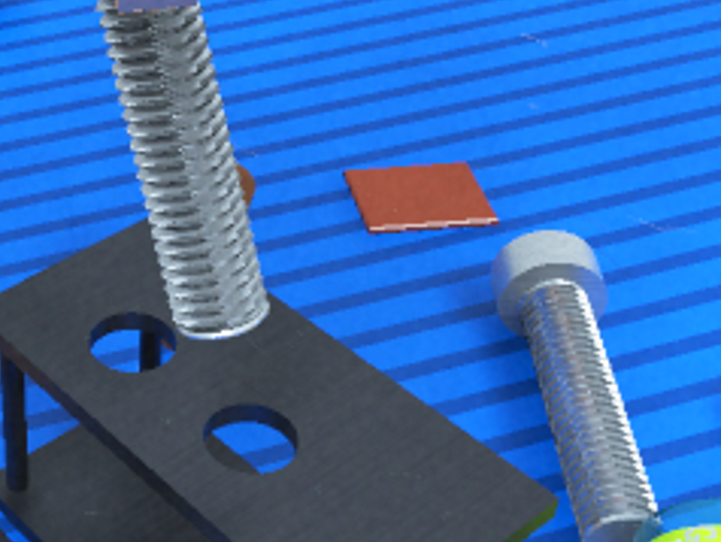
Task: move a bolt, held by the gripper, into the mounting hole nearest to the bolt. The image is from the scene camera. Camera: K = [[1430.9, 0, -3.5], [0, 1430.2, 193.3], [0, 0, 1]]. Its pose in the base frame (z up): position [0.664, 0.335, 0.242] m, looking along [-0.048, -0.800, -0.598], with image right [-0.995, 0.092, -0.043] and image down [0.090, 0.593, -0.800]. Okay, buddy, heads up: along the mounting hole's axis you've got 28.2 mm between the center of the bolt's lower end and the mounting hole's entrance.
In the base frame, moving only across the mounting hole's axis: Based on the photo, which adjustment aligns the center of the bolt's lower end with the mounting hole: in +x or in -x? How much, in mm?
-x, 6 mm
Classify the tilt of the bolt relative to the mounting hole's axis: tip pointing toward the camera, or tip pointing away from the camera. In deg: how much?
toward, 13°
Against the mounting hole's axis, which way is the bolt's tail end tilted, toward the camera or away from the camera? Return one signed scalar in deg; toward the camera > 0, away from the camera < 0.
-13
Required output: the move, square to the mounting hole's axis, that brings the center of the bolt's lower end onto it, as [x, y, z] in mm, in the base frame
[-6.3, 0.9, 0.0]
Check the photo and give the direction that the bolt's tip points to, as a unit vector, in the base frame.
[-0.19, 0.28, -0.94]
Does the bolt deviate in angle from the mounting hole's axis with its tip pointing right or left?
right
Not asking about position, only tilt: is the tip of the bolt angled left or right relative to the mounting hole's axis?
right
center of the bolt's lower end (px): (222, 318)
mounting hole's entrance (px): (250, 437)
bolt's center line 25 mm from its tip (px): (189, 180)
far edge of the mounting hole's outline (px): (252, 404)
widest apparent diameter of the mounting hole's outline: 97 px
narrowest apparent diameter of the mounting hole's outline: 69 px
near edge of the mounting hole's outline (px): (248, 473)
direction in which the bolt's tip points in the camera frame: [0.26, 0.90, 0.34]
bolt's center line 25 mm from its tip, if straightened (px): (230, 196)
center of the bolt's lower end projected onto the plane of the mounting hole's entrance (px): (214, 437)
